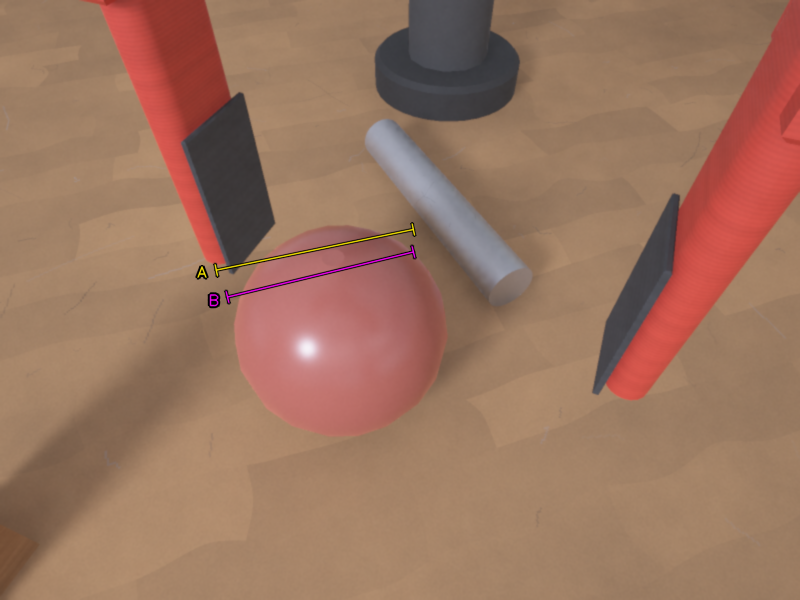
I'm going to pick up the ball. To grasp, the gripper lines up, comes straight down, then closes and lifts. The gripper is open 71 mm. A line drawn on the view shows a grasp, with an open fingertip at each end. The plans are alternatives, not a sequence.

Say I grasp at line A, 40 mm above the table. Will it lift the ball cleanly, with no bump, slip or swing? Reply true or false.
false

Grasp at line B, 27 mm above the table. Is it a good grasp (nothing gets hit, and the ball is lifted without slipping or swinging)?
No
